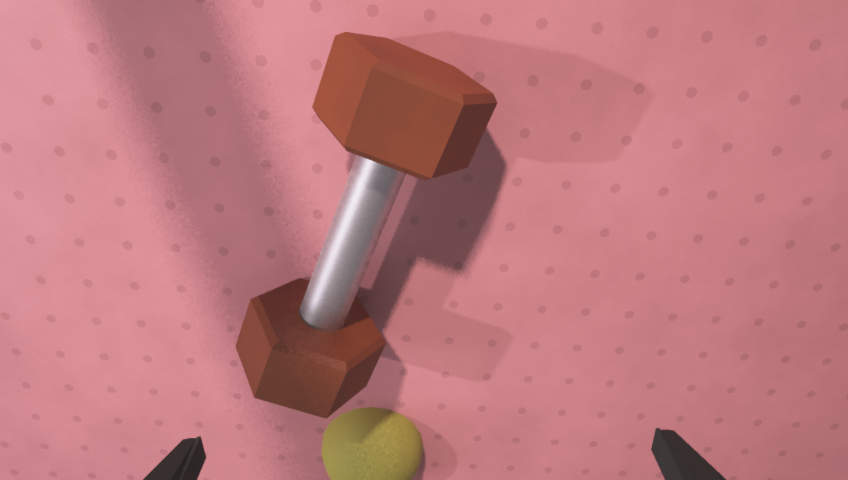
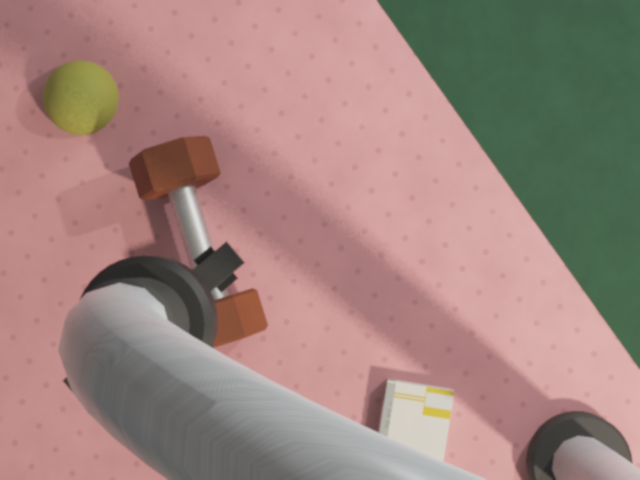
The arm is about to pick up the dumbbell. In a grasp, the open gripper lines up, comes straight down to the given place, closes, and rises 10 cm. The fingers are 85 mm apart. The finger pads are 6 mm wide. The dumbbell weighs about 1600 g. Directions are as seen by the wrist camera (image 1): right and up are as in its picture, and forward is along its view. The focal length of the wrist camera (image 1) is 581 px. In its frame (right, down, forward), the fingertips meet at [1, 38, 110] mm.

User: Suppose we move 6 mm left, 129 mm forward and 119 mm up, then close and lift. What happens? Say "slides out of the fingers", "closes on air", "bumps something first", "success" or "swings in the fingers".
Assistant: slides out of the fingers
